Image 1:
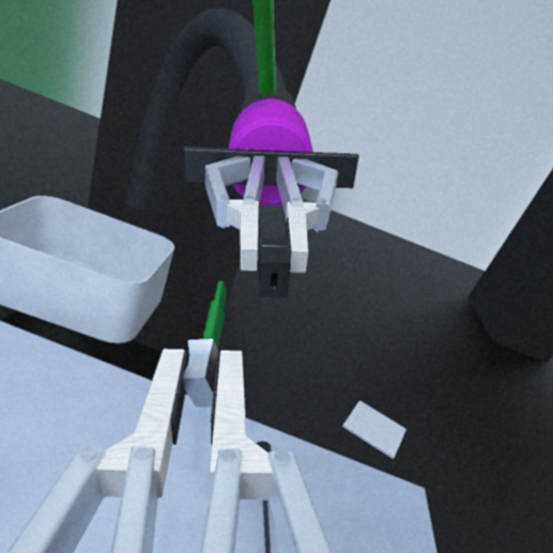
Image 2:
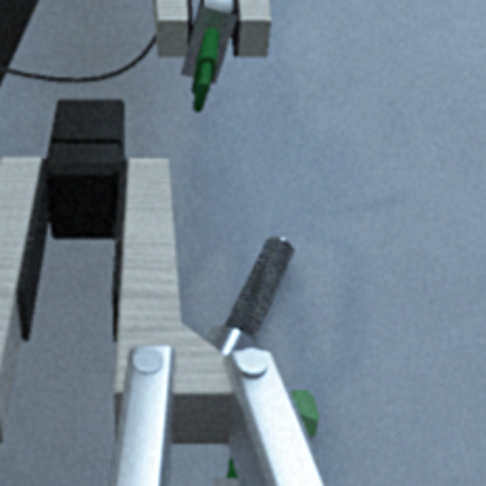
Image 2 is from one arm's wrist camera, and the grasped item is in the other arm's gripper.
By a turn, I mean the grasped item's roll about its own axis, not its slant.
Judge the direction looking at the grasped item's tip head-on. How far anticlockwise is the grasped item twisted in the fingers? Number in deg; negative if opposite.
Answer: -14.5
